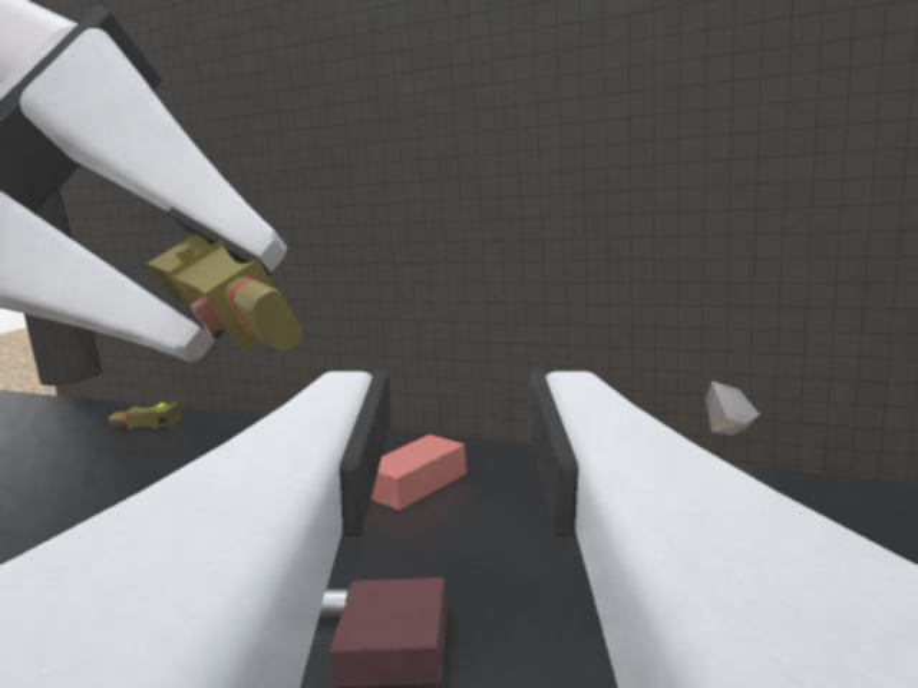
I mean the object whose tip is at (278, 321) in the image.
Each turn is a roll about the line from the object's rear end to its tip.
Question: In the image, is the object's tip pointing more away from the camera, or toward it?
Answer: toward

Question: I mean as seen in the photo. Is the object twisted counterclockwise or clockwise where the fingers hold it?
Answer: clockwise

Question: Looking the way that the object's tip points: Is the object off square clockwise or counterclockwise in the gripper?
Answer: counterclockwise

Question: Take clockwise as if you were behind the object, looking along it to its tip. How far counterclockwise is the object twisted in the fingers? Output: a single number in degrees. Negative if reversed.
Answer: 17
